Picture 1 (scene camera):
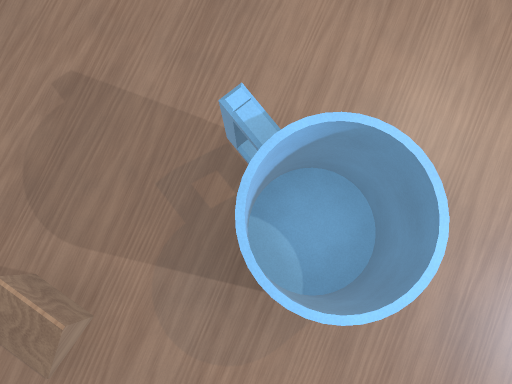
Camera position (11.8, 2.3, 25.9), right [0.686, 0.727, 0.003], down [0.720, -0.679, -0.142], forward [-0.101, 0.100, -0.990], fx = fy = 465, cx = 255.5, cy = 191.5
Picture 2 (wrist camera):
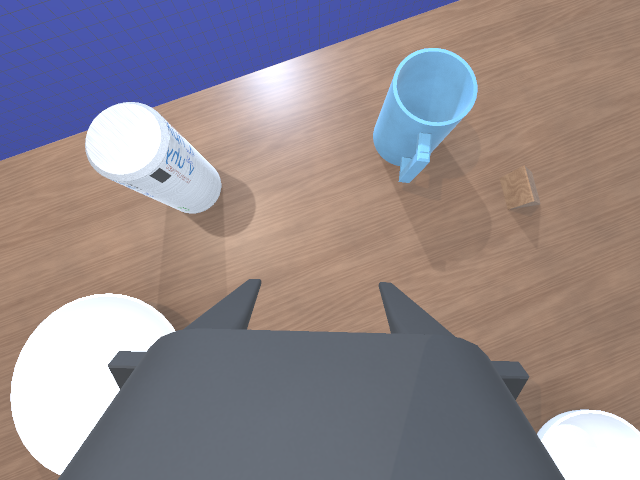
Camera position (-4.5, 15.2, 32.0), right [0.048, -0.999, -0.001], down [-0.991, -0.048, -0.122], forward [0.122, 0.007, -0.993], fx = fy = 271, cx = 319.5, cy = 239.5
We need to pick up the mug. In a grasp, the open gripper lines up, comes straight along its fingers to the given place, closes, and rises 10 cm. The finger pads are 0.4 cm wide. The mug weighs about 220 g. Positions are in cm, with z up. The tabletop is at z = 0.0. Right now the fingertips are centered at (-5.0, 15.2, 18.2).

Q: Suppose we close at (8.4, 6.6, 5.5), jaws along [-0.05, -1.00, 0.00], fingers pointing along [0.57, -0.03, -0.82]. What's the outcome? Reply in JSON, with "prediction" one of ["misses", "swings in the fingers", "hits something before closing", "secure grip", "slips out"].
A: {"prediction": "secure grip"}
